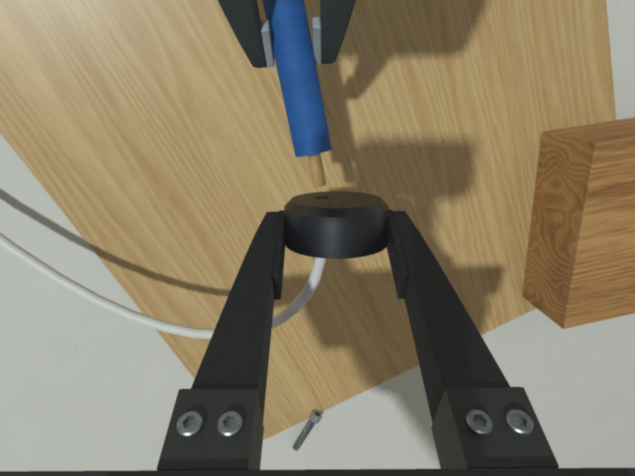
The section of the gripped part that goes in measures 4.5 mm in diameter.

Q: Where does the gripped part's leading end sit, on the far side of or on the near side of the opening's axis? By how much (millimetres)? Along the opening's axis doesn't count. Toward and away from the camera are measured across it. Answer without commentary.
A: near side, 2.3 mm

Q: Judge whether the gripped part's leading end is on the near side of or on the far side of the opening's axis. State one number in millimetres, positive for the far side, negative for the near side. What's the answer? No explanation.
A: -2.3

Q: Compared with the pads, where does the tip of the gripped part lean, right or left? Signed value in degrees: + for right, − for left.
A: 8

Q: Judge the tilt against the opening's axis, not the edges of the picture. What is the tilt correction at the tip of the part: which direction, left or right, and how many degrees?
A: Left, 11°

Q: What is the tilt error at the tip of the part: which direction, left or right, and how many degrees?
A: Right, 11°

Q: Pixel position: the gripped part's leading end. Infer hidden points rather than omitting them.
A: (320, 185)

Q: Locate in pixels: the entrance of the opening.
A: (321, 197)

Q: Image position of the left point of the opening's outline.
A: (314, 197)

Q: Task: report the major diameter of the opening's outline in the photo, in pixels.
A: 14 px

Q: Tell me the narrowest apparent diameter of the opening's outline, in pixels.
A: 3 px

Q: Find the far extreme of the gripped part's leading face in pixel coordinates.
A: (320, 184)

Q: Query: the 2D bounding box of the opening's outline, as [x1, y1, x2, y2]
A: [314, 196, 328, 198]

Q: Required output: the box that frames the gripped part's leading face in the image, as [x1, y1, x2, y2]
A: [314, 184, 326, 187]

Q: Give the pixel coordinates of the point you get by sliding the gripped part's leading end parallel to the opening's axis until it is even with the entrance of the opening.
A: (320, 198)
